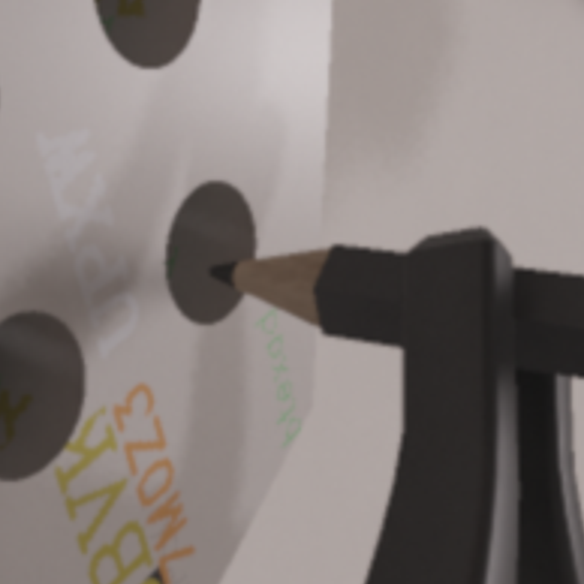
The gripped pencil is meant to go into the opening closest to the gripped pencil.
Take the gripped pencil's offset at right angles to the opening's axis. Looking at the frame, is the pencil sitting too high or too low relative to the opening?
Too low
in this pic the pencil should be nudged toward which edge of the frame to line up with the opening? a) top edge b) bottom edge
a
